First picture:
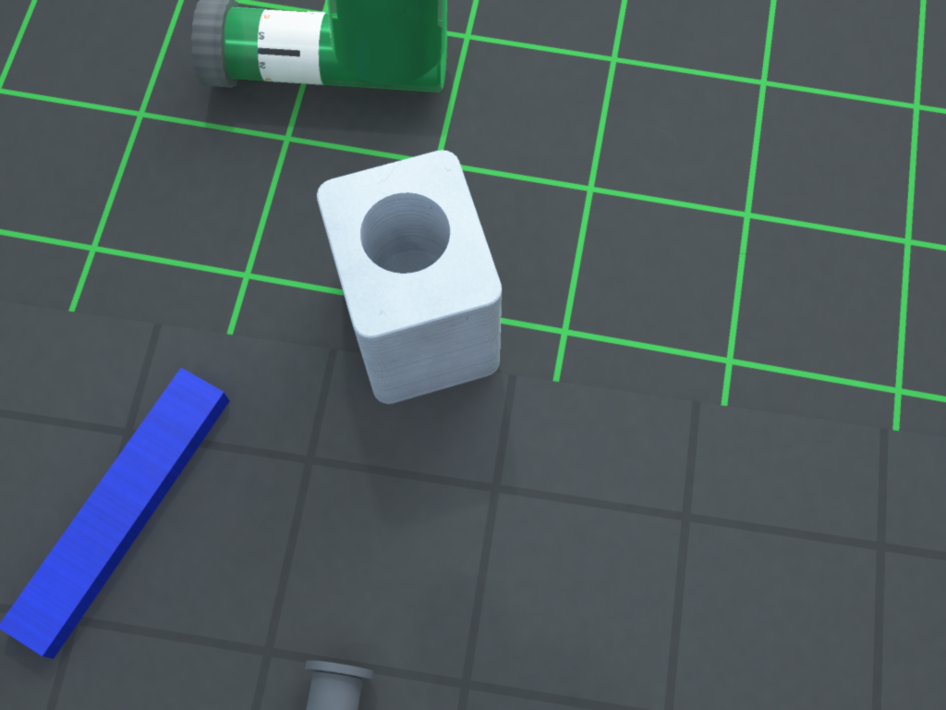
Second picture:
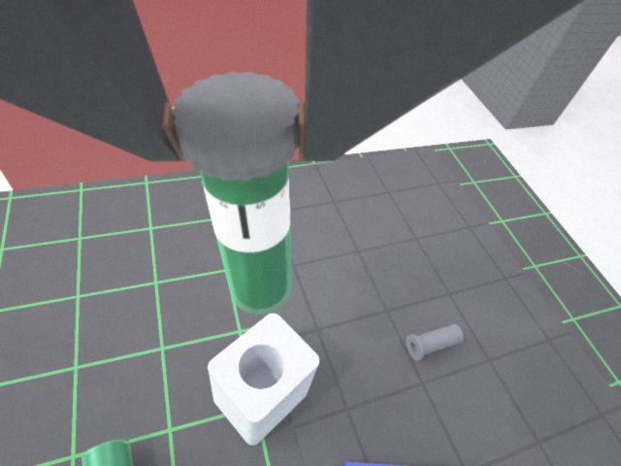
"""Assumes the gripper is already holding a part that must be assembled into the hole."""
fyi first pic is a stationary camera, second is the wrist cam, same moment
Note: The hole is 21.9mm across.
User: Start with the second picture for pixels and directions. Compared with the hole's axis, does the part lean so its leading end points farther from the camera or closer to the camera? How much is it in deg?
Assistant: 0°
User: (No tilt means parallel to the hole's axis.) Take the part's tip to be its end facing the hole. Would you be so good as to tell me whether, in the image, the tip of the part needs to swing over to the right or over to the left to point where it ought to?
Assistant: It needs to swing 6° over to the left.
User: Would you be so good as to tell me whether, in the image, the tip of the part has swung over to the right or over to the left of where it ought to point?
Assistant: It has swung 6° over to the right.
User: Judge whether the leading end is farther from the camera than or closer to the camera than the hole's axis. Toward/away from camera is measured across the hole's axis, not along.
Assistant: farther
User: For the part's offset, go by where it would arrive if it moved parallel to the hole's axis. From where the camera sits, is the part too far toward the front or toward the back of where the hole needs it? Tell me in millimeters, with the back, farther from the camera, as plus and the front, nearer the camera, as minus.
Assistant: +0.8 mm
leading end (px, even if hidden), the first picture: (388, 42)
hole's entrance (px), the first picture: (405, 232)
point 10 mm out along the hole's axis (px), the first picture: (402, 212)
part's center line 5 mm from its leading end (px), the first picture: (388, 23)
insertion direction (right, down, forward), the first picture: [0.01, 0.35, 0.94]
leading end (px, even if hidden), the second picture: (261, 288)
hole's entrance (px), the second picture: (261, 365)
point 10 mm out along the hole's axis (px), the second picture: (262, 357)
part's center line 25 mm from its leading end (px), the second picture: (255, 244)
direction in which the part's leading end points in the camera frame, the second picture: [-0.02, 0.62, 0.78]
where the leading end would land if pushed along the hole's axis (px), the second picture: (255, 363)
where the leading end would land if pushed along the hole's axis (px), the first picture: (413, 224)
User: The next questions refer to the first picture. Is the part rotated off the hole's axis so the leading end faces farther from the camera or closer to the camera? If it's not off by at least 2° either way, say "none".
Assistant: closer
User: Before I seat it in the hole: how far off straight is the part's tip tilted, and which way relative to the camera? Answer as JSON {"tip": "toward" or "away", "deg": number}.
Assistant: {"tip": "toward", "deg": 5}
